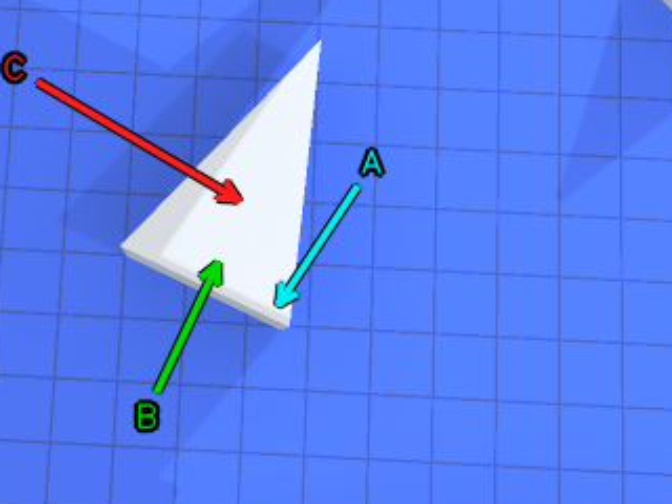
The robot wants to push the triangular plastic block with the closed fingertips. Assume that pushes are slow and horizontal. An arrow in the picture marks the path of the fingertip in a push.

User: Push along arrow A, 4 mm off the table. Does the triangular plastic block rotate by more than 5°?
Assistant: Yes.
